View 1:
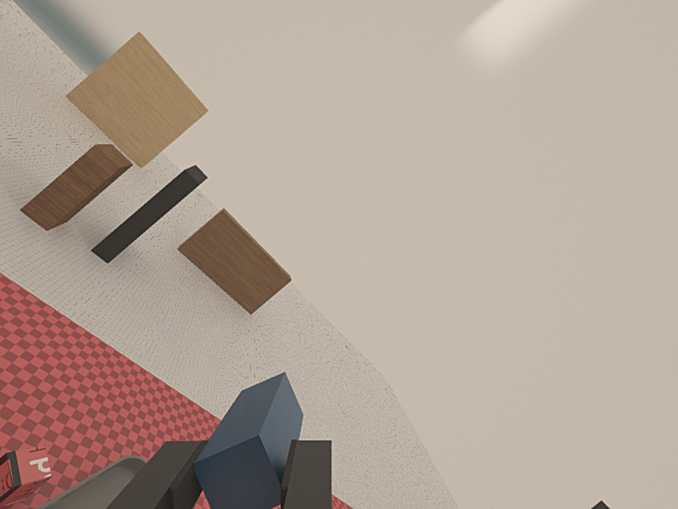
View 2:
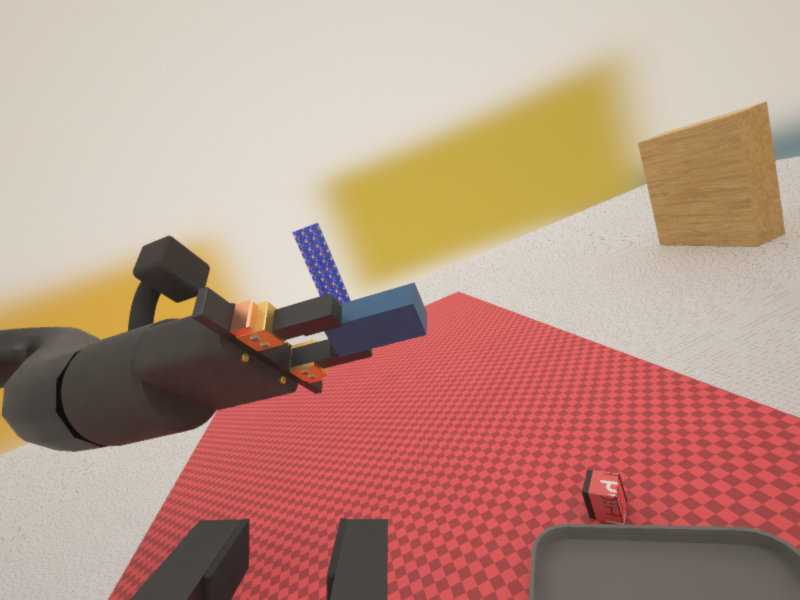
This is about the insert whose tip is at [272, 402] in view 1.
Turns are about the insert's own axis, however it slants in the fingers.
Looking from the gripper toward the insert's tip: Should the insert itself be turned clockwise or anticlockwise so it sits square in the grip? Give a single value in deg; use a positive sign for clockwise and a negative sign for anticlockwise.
23

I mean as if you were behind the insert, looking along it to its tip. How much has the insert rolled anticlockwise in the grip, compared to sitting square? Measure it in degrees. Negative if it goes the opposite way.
23
